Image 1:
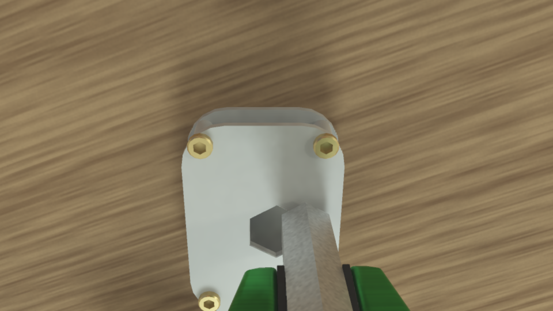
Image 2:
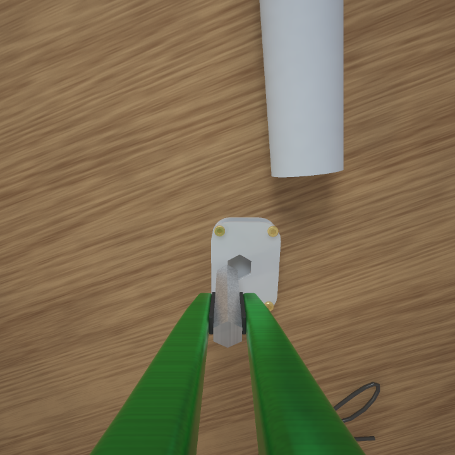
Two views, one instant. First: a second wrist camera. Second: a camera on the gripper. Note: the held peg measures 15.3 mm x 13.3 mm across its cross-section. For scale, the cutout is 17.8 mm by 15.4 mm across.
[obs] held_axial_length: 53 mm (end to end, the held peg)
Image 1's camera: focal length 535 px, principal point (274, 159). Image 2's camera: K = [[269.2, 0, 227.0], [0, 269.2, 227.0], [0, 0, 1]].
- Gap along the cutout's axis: 3.2 mm
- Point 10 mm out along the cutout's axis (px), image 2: (240, 274)
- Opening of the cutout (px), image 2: (239, 267)
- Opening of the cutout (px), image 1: (276, 232)
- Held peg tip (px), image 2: (227, 275)
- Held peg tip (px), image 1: (305, 226)
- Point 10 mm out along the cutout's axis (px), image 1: (277, 252)
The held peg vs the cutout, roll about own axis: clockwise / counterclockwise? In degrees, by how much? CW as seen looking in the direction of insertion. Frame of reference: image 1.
Counterclockwise, 0.6°
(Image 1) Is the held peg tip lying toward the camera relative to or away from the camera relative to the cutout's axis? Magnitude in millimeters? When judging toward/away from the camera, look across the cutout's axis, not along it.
Toward, 3.2 mm
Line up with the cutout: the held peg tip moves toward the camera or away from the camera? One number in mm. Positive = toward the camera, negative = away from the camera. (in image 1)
-3.2
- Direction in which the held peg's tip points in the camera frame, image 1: [-0.02, -0.36, 0.93]
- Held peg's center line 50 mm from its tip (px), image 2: (227, 329)
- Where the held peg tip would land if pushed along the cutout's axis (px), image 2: (227, 273)
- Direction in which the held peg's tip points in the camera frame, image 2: [-0.01, -0.35, 0.94]
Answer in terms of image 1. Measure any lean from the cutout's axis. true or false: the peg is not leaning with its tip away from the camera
false
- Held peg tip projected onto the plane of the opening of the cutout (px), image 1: (304, 220)
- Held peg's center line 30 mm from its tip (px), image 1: (314, 288)
